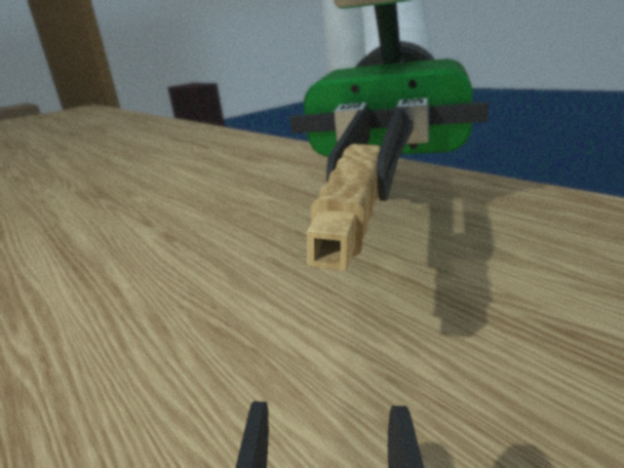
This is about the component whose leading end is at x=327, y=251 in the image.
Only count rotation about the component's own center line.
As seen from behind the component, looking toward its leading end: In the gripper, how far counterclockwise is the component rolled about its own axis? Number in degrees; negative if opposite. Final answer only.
7
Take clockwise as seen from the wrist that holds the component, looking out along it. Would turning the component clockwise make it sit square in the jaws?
Yes
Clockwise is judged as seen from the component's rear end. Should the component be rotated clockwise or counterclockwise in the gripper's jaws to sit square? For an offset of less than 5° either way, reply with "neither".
Clockwise
